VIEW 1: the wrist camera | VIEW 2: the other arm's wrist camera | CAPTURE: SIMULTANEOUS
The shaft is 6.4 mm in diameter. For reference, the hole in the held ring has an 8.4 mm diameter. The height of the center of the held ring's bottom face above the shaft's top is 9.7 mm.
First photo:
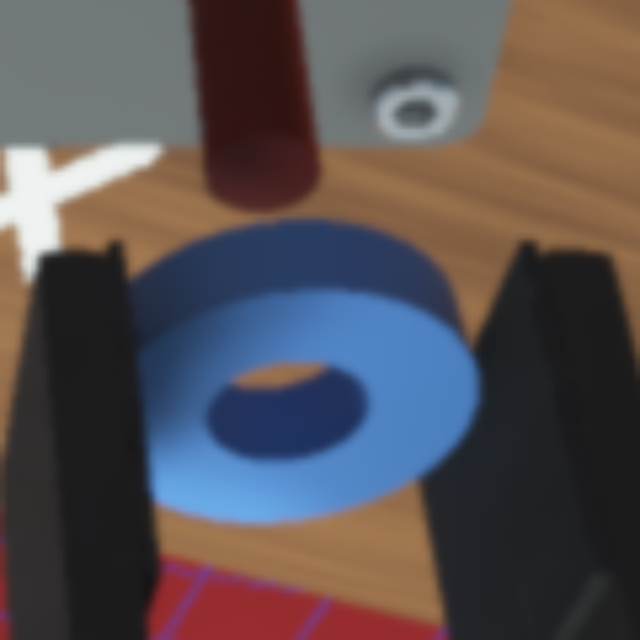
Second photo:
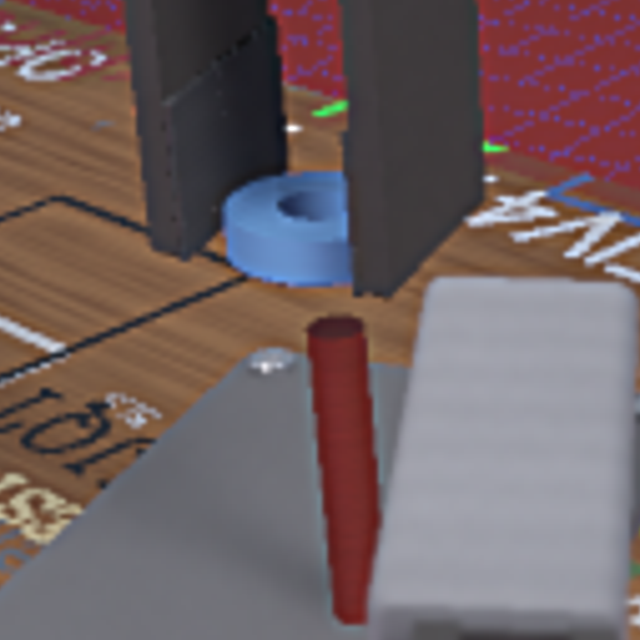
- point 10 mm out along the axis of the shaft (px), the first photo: [279, 316]
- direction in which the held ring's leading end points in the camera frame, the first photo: [0.00, -0.74, 0.67]
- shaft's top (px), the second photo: [335, 327]
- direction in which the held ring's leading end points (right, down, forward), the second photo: [-0.03, 0.92, 0.38]
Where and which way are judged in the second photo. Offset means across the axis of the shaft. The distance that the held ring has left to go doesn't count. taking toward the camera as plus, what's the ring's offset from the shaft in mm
+2 mm
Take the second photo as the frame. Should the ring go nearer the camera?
No
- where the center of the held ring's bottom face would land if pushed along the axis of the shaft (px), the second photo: [326, 335]
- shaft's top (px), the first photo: [263, 175]
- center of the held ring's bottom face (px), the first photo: [272, 337]
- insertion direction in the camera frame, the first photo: [0.06, -0.75, 0.65]
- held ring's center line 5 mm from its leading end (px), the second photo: [317, 206]
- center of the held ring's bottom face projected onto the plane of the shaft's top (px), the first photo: [257, 202]
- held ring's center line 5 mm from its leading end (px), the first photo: [287, 411]
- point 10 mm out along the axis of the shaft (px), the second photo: [328, 239]
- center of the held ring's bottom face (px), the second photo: [318, 250]
